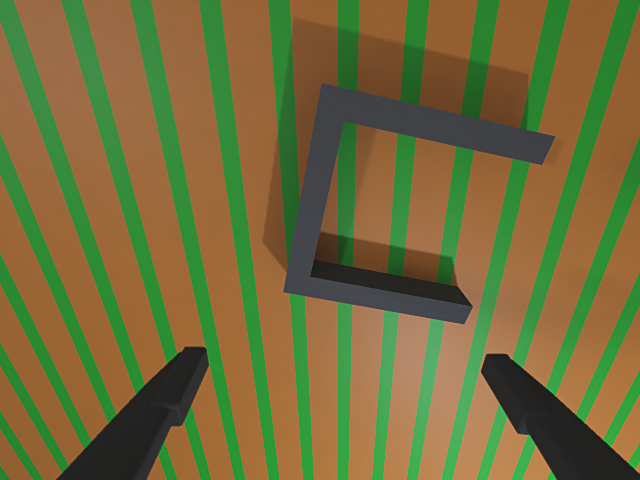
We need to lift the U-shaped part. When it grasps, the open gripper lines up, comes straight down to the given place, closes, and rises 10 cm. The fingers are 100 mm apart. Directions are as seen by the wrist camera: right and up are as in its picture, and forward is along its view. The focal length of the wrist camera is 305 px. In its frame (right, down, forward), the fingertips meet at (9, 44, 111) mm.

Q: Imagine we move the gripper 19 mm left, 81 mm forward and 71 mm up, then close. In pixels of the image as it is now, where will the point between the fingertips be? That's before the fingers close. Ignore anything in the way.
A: (304, 196)

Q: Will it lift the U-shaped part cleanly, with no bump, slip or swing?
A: Yes.
